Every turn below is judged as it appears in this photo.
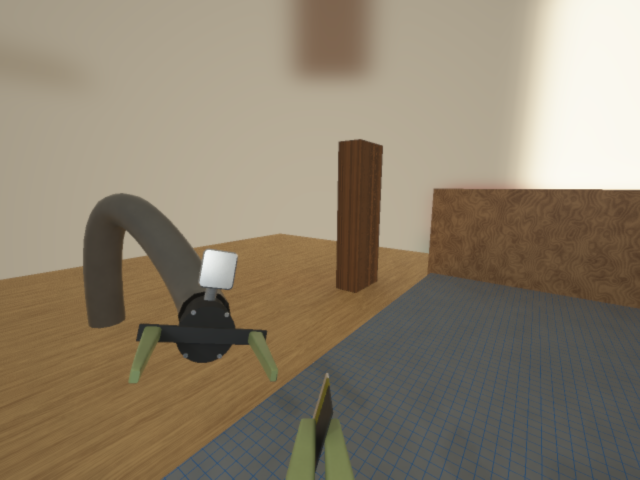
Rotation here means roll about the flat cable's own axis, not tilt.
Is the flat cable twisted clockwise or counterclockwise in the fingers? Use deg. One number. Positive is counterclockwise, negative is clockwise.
-17
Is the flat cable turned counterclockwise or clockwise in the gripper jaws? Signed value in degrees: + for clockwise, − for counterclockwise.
+17
